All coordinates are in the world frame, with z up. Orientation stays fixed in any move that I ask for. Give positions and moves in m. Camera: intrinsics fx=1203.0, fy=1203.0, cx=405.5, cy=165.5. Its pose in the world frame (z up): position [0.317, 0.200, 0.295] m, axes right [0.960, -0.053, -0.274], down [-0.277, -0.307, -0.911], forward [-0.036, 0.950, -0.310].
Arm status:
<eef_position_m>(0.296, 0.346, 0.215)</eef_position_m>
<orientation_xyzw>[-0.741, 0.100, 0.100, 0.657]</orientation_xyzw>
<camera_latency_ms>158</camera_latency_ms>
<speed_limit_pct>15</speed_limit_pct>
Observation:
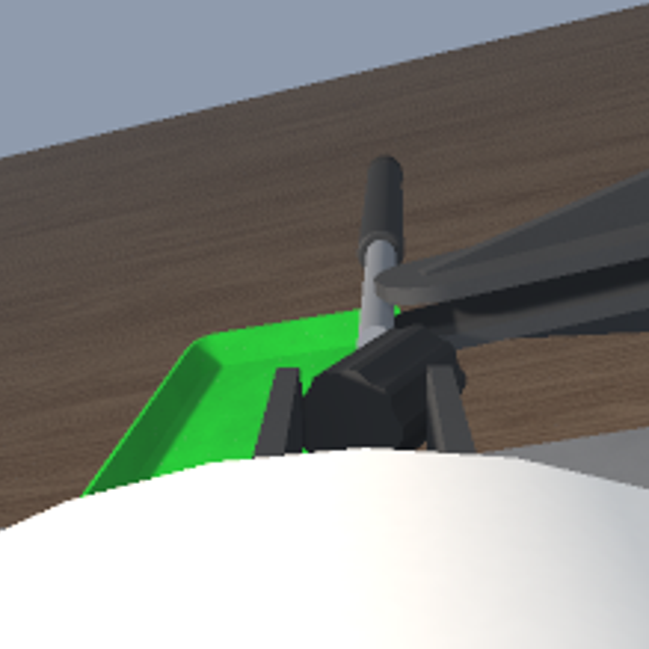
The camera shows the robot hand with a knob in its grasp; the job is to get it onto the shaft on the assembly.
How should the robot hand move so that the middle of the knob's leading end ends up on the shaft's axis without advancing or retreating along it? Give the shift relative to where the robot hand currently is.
(-0.006, 0.000, 0.002)
